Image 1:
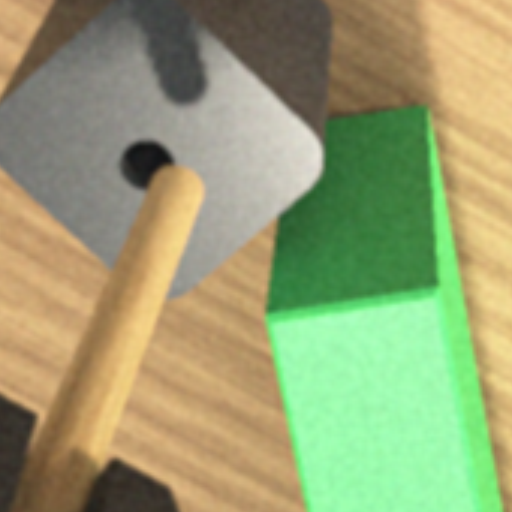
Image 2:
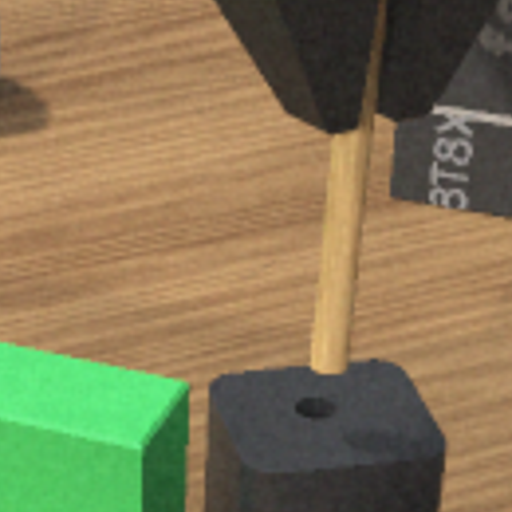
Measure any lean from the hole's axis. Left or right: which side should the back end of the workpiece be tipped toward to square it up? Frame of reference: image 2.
Left
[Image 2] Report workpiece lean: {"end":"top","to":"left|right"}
{"end":"top","to":"right"}
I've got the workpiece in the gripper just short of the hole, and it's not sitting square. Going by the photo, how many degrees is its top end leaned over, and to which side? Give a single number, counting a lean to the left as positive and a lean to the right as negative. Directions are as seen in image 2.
-2°
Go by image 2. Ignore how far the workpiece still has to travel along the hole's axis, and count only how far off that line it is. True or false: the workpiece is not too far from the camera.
True
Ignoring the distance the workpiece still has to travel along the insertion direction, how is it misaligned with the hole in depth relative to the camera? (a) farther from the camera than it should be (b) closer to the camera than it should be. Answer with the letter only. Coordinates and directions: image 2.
b
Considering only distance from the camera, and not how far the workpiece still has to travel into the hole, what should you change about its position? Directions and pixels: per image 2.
Move it farther from the camera
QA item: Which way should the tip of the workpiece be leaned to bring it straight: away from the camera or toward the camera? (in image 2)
The tip should be leaned 5° away from the camera.
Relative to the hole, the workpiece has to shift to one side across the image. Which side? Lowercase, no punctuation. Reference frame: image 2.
left
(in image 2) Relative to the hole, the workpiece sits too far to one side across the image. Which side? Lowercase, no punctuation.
right
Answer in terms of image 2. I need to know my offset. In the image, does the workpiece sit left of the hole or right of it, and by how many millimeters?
Right of it, 1.2 mm
